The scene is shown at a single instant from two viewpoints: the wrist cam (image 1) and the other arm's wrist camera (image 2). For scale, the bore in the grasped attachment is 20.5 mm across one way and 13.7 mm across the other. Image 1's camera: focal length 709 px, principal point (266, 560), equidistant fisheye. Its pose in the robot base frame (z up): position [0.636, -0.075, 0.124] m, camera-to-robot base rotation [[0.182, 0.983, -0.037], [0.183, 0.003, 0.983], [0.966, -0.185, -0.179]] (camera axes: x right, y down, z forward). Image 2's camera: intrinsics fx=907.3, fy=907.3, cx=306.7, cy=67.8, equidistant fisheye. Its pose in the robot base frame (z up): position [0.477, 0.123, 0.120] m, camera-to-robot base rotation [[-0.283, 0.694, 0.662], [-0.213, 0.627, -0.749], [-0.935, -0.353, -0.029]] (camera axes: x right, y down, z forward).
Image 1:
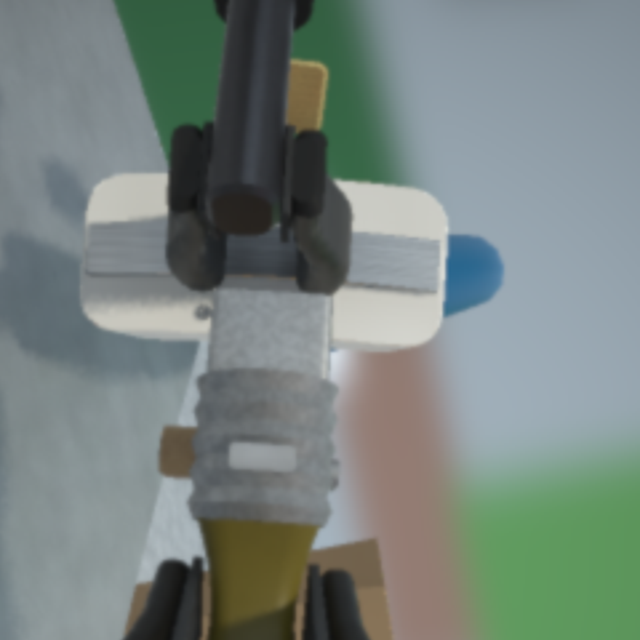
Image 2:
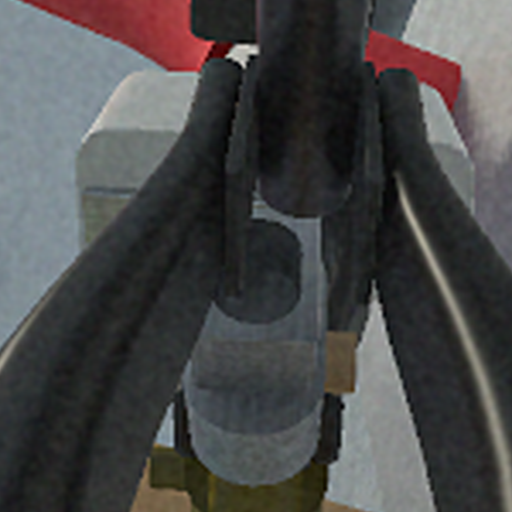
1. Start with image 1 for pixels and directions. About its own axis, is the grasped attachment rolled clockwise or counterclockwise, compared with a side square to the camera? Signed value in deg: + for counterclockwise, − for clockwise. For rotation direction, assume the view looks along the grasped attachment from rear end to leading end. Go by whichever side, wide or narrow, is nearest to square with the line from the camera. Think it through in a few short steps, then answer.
Across its leading end, its midline runs from (217, 312) to (326, 319)
Square to the camera, that would run from (217, 312) to (326, 319)
So it's rolled about 0°
Answer: 0

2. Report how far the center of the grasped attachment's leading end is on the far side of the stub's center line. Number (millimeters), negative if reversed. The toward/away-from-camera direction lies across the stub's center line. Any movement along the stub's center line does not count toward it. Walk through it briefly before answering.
Image 1: leading end at (272, 315), stub at (242, 215)
Image 2: leading end at (257, 269), stub at (304, 171)
Let g be the gap along the axis, d the offset away from image 1's camera, and s the offset to the right in image 1
s ≈ 6.6 mm
In image 1 it looks 17.3 mm out along the axis: 0.89 g + 0.46 d - 0.01 s = 17.3
In image 2 it looks 15.4 mm out along the axis: 0.68 g + 0.73 d + 0.04 s = 15.4
Solving: g = 17.0 mm, d = 4.9 mm
Answer: 4.9
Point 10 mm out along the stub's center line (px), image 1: (238, 266)
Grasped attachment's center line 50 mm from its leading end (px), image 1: (253, 600)
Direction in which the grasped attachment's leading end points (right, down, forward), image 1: [0.06, -1.00, -0.02]
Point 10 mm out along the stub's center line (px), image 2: (302, 216)
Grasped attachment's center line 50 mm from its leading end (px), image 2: (257, 421)
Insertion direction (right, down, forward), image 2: [0.04, -0.76, -0.65]
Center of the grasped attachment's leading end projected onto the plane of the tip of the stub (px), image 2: (257, 195)
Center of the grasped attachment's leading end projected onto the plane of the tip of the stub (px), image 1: (278, 229)

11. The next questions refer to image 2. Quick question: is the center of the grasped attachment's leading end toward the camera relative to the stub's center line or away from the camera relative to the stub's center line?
Toward

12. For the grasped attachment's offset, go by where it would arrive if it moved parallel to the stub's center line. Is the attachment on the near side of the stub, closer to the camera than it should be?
Yes
